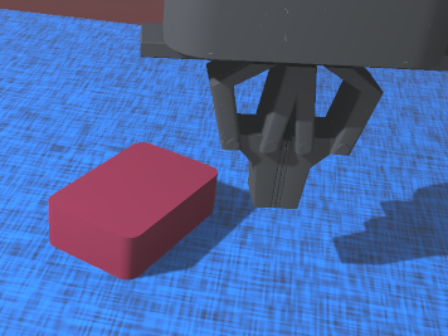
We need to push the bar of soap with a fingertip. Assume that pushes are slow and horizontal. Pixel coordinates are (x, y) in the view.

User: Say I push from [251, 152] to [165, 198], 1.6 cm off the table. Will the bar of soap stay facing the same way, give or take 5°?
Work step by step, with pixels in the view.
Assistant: In the view, it goes mostly left.
The center of mass is at [135, 204]. Projected to the push's height, it's at [136, 197].
The push's line passes below the center of mass.
Pushing left, below the center of mass, turns it clockwise.
Answer: No
